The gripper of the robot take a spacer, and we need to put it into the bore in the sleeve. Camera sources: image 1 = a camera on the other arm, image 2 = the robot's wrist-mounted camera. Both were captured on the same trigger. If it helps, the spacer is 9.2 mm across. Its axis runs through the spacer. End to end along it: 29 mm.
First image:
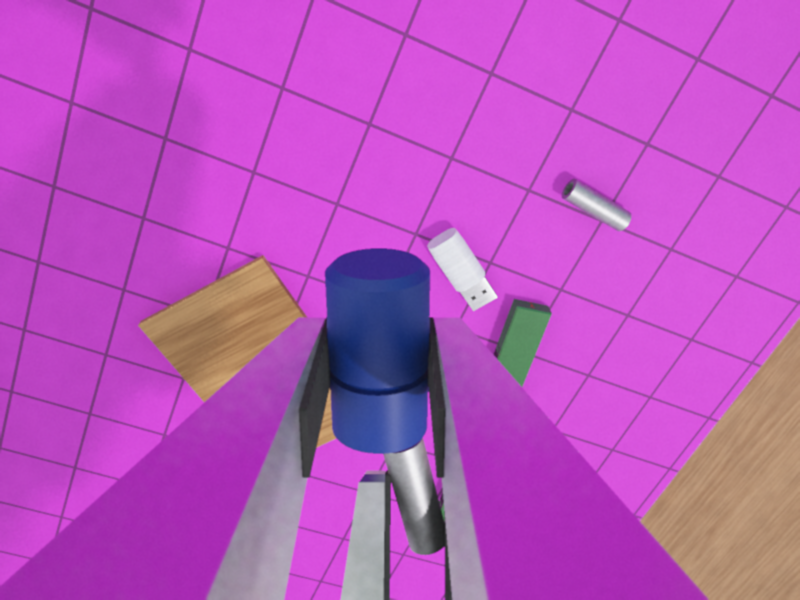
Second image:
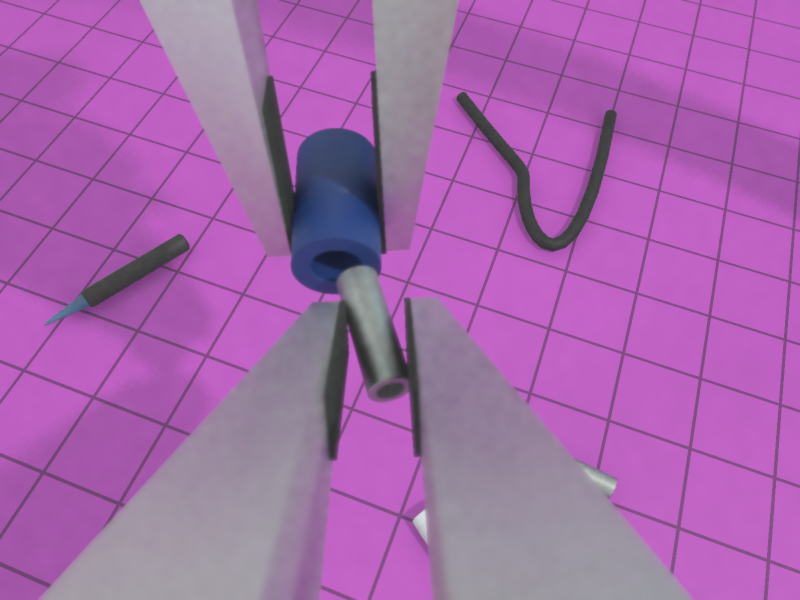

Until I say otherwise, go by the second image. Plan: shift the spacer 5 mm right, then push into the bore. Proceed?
No. That move goes the wrong way. Swing the spacer's tail end 12.6° left, pivoting on its tip. Move the spacer 5 mm left. Then guide it straight in.
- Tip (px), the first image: (401, 439)
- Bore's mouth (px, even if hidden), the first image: (379, 424)
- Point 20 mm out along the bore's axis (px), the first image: (380, 499)
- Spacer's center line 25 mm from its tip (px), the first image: (425, 529)
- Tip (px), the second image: (357, 279)
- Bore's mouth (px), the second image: (336, 267)
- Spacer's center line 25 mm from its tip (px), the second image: (386, 375)
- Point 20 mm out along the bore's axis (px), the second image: (335, 344)
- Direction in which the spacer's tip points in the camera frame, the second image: [-0.27, -0.77, 0.57]
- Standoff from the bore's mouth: 4 mm
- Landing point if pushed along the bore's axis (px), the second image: (356, 266)
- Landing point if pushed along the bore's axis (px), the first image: (401, 424)
